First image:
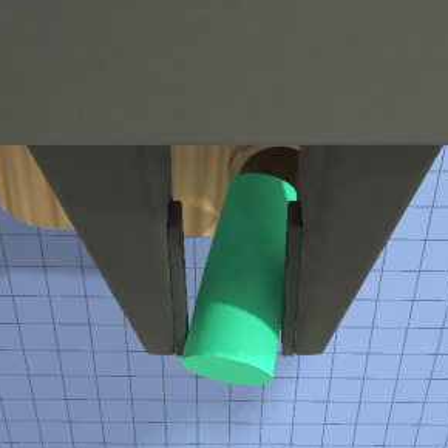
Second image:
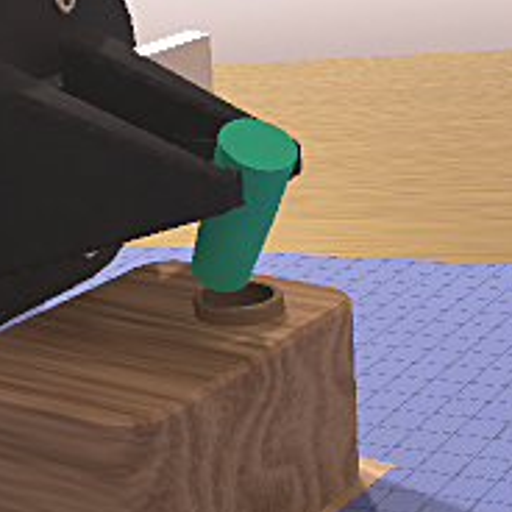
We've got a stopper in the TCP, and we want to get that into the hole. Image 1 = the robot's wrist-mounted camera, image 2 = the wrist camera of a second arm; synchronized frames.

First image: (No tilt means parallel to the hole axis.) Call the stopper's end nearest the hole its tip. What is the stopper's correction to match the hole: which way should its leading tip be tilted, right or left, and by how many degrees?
Left, 13 degrees
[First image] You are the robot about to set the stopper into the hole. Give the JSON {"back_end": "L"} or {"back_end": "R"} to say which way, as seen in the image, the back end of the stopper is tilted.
{"back_end": "L"}
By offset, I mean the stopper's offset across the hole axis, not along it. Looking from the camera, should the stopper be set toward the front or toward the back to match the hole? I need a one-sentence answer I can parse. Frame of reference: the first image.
It should be set toward the back.
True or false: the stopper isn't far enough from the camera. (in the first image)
True
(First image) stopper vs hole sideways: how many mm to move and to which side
2.3 mm, right
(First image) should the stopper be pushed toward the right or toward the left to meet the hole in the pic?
toward the right
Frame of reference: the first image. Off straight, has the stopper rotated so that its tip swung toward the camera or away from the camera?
Toward the camera
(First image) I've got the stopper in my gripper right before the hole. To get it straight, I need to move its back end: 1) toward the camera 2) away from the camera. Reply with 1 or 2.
1
